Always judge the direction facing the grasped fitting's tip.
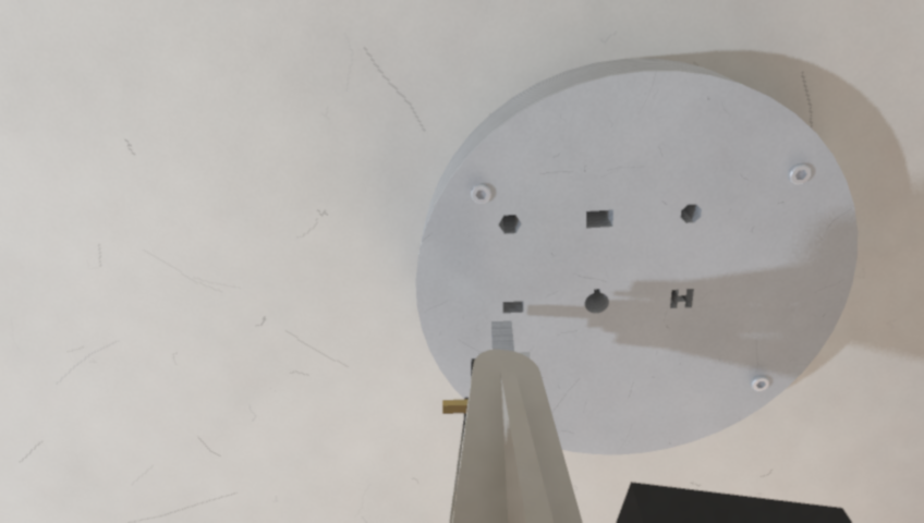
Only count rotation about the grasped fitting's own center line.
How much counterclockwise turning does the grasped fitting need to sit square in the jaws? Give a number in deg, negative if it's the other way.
11
